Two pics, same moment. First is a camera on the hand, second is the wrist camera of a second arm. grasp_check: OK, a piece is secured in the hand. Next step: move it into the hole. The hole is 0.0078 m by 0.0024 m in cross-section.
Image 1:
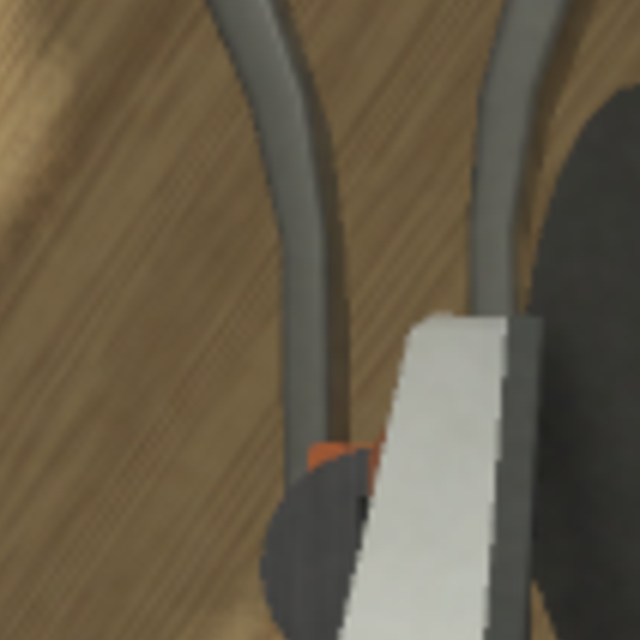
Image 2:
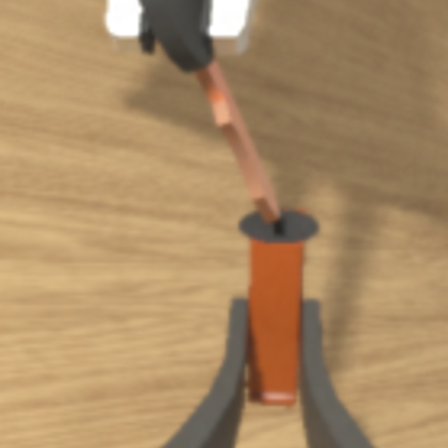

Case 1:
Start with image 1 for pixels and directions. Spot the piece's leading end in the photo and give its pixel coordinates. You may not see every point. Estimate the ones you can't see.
(386, 476)
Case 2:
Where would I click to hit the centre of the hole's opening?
(378, 565)
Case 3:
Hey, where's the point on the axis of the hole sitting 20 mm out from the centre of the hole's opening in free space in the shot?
(328, 558)
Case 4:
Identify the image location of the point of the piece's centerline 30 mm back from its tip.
(574, 411)
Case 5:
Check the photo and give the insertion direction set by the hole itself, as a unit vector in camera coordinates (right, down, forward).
[0.05, 0.13, 0.99]
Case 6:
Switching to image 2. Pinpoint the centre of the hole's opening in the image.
(278, 225)
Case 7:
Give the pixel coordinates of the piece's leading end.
(273, 218)
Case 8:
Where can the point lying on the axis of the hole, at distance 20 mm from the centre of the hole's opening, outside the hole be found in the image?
(282, 107)
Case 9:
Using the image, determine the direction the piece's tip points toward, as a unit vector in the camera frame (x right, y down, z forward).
[0.37, 0.84, 0.40]
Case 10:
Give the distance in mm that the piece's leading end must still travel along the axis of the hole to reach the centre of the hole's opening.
3.6 mm
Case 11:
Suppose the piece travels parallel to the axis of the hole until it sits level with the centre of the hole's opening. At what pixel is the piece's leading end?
(272, 238)
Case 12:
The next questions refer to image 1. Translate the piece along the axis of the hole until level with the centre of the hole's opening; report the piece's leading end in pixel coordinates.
(393, 479)
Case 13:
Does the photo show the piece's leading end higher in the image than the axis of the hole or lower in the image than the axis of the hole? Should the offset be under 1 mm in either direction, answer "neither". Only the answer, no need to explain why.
Higher
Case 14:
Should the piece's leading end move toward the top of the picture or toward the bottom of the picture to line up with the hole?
Down
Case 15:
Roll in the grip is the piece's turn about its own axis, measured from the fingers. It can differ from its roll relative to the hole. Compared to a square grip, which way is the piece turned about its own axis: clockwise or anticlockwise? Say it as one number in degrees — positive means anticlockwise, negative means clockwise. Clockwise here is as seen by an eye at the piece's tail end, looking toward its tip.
+2
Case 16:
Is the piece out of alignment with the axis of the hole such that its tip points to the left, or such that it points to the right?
Left
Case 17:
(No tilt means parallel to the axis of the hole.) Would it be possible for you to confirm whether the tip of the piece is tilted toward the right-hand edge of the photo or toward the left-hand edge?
It is tilted toward the left-hand edge.
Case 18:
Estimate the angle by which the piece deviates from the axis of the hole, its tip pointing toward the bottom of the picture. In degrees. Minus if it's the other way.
+3
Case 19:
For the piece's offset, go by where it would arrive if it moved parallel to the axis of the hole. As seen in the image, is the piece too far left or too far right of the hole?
Too far right
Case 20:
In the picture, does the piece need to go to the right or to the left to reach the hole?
It needs to go to the left.
